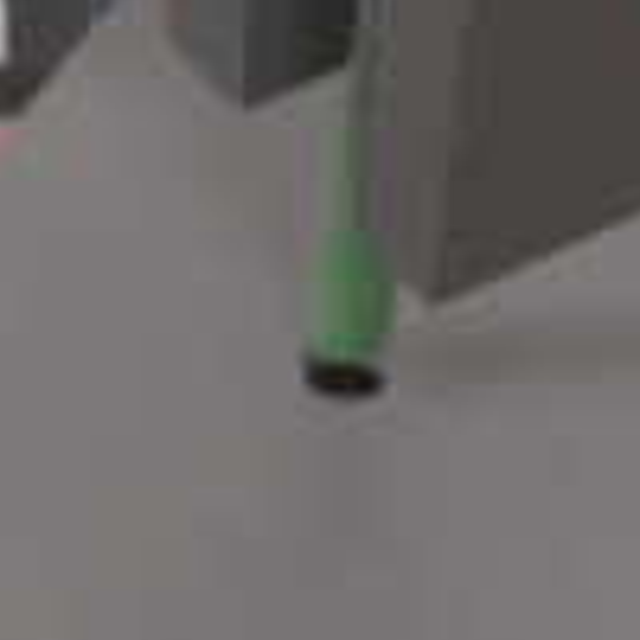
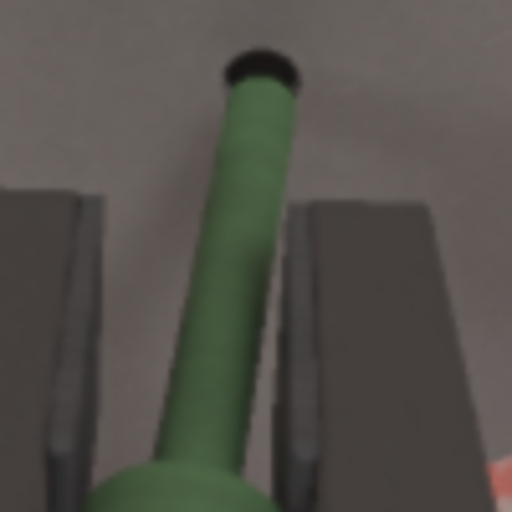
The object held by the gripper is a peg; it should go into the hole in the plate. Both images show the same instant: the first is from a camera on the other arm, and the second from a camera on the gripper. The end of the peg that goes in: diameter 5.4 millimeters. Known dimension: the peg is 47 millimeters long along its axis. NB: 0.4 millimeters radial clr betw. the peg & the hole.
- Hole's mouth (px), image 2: (261, 83)
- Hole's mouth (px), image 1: (346, 369)
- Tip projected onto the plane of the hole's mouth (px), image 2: (261, 83)
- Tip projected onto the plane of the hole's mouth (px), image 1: (347, 369)
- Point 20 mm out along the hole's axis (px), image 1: (362, 142)
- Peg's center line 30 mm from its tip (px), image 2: (210, 394)
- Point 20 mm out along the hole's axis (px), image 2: (261, 253)
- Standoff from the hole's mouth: 3.4 mm
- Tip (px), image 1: (349, 332)
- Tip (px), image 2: (261, 108)
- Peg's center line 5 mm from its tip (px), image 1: (357, 281)
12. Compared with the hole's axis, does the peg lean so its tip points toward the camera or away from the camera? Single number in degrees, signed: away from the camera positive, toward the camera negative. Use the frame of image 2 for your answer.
0
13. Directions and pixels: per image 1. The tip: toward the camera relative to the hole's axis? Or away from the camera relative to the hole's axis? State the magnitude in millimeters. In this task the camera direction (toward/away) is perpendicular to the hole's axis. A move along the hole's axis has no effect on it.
0.0 mm
